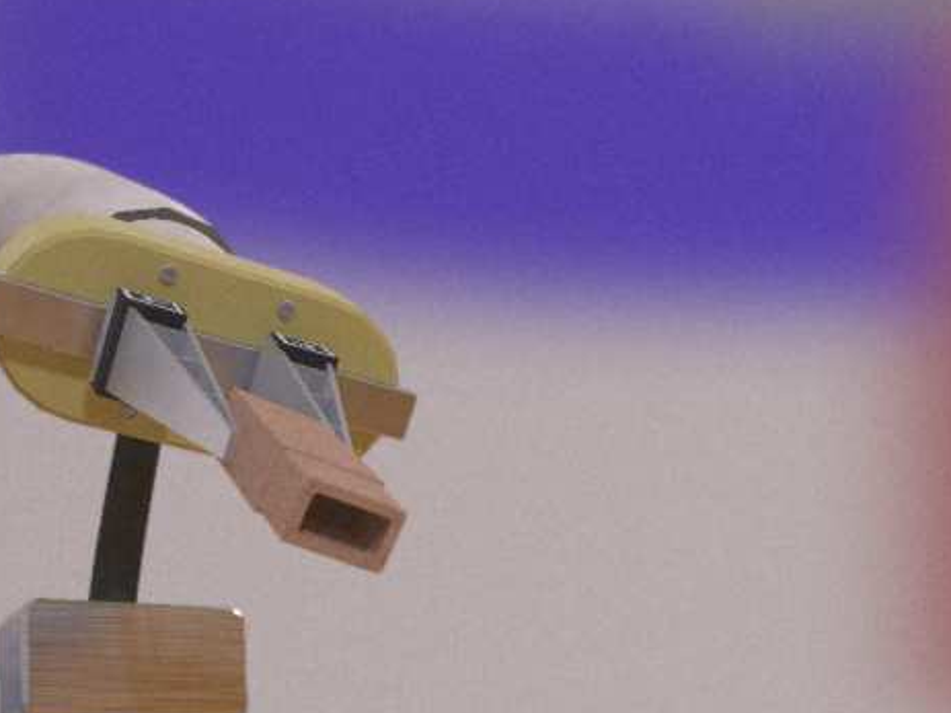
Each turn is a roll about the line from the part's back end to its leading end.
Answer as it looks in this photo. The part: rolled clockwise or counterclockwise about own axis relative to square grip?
Clockwise

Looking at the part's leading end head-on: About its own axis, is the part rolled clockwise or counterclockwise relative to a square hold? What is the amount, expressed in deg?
Clockwise, 7°

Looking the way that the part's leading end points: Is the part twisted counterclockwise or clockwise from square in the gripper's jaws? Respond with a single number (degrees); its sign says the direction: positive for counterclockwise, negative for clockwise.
+7
